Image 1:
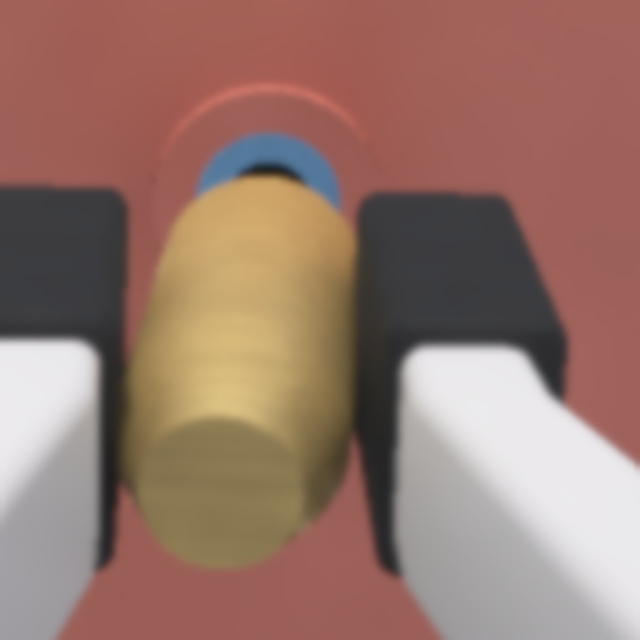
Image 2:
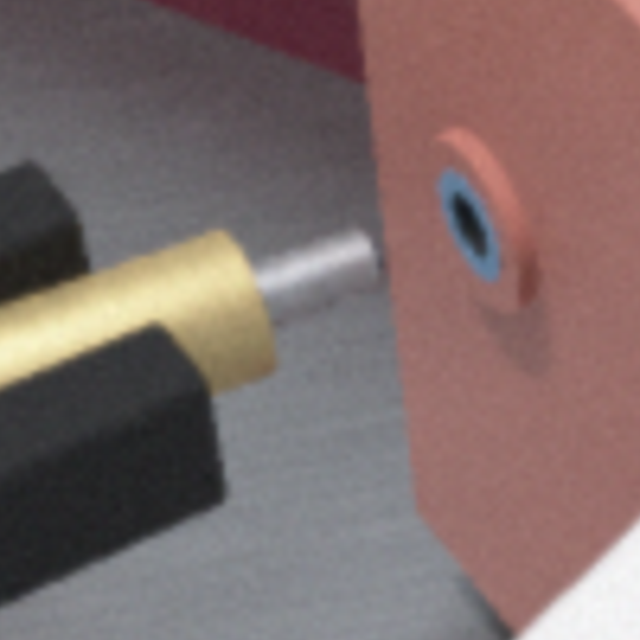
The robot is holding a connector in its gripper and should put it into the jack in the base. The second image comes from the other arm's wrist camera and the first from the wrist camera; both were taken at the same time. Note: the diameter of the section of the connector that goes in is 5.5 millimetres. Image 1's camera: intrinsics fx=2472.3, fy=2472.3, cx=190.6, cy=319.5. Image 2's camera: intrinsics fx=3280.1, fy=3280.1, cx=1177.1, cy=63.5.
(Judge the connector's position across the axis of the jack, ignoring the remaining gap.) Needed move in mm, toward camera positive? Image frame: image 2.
-0.8 mm
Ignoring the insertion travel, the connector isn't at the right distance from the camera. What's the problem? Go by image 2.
It's too close to the camera.
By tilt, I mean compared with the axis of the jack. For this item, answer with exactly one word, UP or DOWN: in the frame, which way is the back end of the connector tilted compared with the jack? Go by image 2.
UP
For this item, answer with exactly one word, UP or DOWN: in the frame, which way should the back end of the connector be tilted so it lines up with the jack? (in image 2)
DOWN
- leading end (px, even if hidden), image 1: x=271, y=222
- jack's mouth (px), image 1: x=267, y=203
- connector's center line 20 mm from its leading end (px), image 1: x=252, y=320
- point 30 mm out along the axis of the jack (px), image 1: x=283, y=350
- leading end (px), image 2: x=376, y=255
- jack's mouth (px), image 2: x=470, y=225
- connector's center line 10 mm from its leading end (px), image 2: x=258, y=298
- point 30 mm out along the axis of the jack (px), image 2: x=127, y=375
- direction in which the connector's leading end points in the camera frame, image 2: [0.82, -0.31, 0.47]
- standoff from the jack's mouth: 8.4 mm
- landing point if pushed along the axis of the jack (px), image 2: x=468, y=215
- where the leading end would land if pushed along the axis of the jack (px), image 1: x=267, y=187
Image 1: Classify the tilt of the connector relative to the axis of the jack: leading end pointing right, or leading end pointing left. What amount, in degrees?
5 deg right
